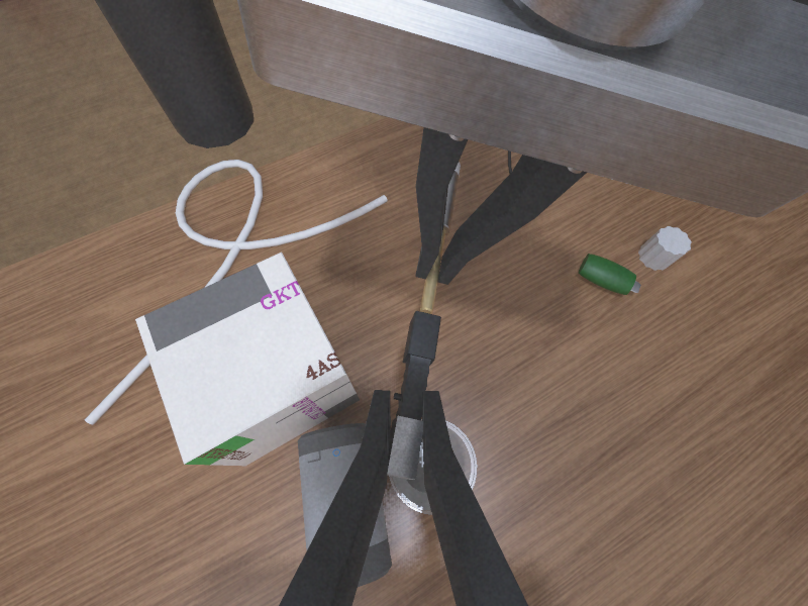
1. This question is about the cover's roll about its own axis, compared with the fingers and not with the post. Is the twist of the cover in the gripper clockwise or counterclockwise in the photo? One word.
clockwise
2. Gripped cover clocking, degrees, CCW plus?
-10°
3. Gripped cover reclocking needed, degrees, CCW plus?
+10°
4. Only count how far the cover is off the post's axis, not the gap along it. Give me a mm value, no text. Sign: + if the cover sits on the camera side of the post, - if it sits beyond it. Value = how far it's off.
36.2
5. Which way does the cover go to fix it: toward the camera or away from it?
Away from the camera, 36.2 mm.
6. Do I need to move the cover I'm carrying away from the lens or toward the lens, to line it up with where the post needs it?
I need to move it away from the lens.
